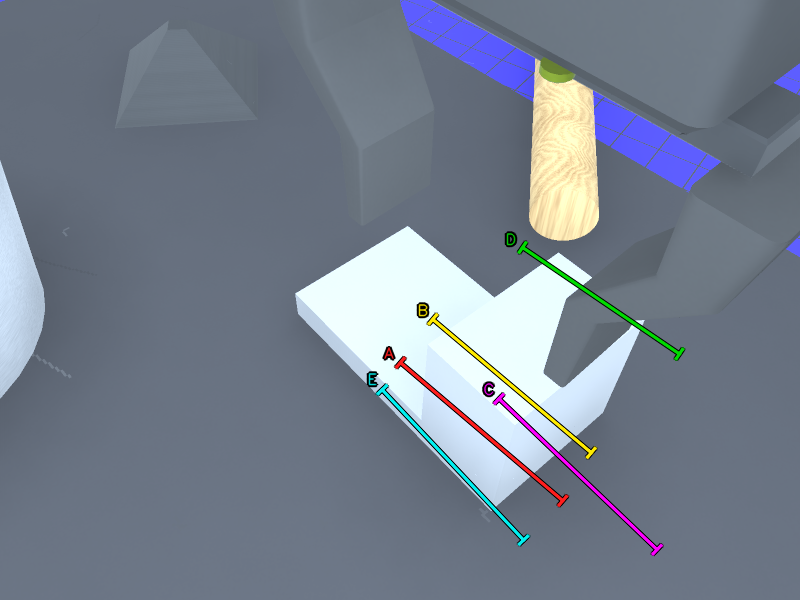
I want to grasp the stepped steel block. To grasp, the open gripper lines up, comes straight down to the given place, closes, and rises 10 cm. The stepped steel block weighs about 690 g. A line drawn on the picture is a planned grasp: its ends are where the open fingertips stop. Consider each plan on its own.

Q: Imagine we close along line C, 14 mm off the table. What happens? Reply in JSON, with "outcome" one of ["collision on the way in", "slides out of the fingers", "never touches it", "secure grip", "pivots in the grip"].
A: {"outcome": "collision on the way in"}

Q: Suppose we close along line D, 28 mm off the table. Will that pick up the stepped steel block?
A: No
